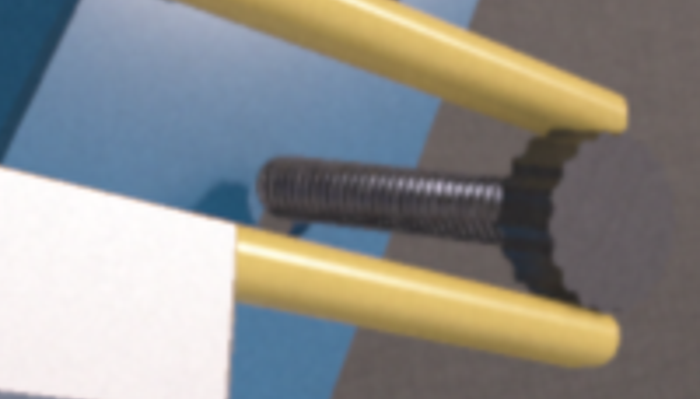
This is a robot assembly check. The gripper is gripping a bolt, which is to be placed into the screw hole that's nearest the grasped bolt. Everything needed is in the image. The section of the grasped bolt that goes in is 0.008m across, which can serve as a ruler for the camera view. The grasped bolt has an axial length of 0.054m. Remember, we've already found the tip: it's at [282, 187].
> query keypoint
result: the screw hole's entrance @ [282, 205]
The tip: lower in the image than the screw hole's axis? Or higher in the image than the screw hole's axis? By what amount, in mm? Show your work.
Tip at [282, 187], screw hole at [282, 205]
Gap along the axis ≈ 4.4 mm
Pushed straight in, it lands at [260, 191]
Its miss has a component of 17.4 px toward the top of the picture
Scale that way ≈ 8.38 px/mm
Offset = 17.4 / 8.38 = 2.1 mm
Final answer: higher, 2.1 mm

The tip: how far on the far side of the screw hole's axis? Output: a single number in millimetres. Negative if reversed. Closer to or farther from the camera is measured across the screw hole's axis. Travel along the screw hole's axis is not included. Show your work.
Tip at [282, 187], screw hole at [282, 205]
Gap along the axis ≈ 4.4 mm
Pushed straight in, it lands at [260, 191]
Its miss has a component of 16.2 px nearer to the camera
Scale that way ≈ 7.05 px/mm
Offset = 16.2 / 7.05 = 2.3 mm
Final answer: -2.3

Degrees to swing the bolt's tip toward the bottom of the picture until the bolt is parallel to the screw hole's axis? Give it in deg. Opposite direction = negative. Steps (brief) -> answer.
Tip at [282, 187]
50 mm back along its center line: [587, 220]
If it were straight, that would be at [577, 127]
The difference has a component of 93.4 px toward the bottom of the picture
At about 9.75 px/mm, that's 93.4 / 9.75 = 9.6 mm
Its rear end leans asin(9.6 / 50) = 11° that way, so its tip points toward the top of the picture
Final answer: 11
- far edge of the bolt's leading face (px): [309, 182]
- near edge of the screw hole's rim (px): [251, 211]
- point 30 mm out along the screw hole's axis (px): [443, 174]
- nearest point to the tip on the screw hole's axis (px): [303, 201]
